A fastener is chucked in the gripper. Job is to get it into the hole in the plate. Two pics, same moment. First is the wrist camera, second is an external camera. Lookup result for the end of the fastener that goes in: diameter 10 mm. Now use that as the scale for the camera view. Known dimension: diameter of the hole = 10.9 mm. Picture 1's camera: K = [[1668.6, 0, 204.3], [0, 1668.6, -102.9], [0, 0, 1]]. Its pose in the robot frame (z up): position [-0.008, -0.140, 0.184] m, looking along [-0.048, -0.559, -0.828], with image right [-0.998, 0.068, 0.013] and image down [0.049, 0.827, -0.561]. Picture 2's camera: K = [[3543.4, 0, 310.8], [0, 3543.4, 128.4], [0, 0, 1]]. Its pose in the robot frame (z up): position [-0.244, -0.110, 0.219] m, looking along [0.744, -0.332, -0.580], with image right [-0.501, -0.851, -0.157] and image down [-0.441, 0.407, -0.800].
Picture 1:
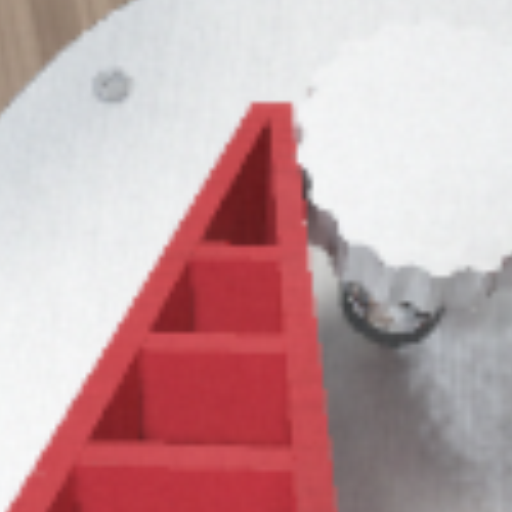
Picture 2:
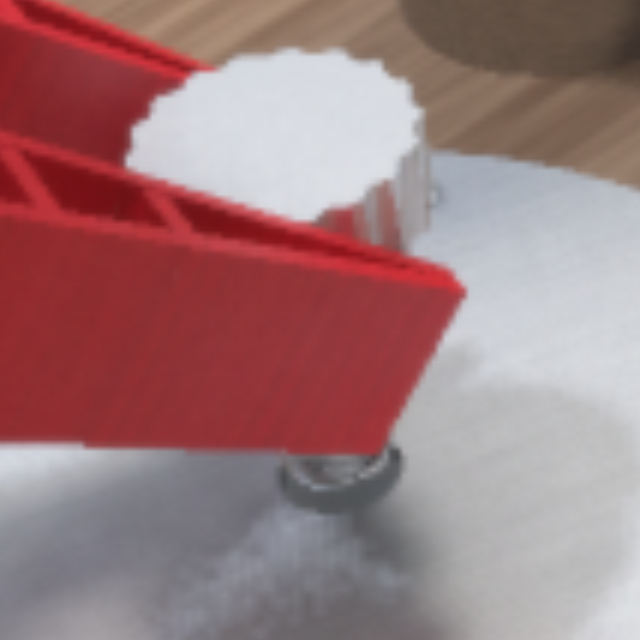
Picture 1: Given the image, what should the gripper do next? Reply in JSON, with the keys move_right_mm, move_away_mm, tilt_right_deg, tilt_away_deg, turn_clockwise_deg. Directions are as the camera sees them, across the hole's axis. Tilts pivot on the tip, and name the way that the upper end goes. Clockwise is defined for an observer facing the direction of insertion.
{"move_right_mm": 0.0, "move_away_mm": 0.0, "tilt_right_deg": 0, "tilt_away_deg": 0, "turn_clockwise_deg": 0}
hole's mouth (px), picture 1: (392, 295)
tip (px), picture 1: (394, 287)
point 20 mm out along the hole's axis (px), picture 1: (415, 216)
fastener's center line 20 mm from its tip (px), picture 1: (417, 206)
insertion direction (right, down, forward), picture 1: [-0.01, 0.56, 0.83]
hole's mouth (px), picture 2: (340, 470)
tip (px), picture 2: (336, 451)
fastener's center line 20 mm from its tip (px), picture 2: (299, 268)
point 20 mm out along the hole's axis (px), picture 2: (303, 289)
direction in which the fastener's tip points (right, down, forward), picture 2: [0.16, 0.80, 0.58]
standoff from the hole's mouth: 2 mm
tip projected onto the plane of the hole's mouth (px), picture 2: (340, 470)
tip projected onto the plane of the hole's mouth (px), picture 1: (392, 294)
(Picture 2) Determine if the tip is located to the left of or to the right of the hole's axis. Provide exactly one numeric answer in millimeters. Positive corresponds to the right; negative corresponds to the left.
0
